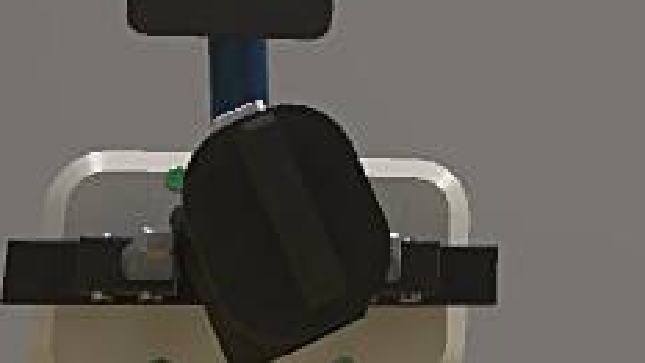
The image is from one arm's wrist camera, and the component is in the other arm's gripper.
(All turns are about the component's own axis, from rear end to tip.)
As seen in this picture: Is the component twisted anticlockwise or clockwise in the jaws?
Anticlockwise
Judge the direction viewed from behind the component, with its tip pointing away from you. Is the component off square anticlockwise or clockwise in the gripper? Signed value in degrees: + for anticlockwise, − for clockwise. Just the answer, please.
-27
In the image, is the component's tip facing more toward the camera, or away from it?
Toward
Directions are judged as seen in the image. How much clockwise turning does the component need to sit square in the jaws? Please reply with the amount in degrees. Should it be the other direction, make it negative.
27
